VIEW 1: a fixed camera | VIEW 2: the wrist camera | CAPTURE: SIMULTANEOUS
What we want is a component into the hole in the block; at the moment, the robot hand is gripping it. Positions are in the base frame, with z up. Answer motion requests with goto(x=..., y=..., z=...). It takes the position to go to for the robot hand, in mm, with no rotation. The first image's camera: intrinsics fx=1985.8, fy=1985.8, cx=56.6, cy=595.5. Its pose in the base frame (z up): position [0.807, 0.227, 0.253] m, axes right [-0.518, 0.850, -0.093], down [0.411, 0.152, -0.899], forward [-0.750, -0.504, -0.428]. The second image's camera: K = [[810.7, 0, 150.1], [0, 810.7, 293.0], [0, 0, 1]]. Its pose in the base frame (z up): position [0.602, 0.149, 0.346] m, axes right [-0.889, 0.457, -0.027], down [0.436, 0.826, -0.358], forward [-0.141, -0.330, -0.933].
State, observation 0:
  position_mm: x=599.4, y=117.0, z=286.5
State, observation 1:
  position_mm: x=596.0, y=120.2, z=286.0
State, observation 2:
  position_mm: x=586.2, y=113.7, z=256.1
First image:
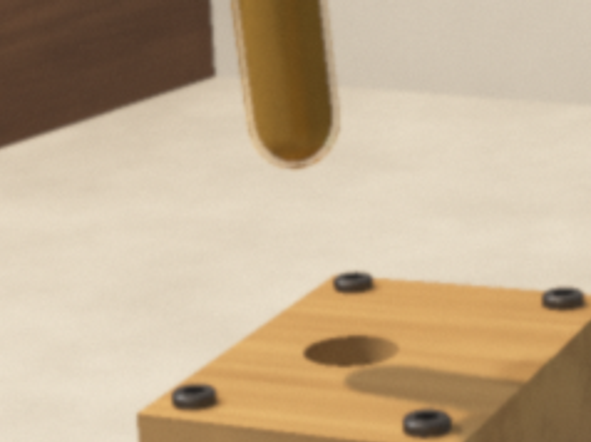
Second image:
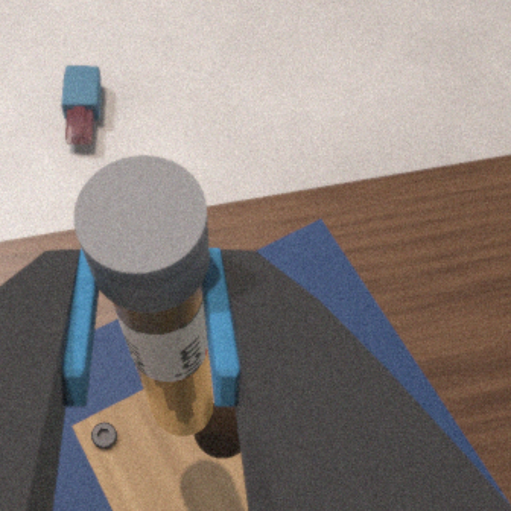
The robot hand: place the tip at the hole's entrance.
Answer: goto(x=577.5, y=115.9, z=229.3)
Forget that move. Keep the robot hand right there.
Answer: goto(x=586.2, y=113.7, z=256.1)
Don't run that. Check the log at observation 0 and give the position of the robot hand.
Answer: x=599.4, y=117.0, z=286.5
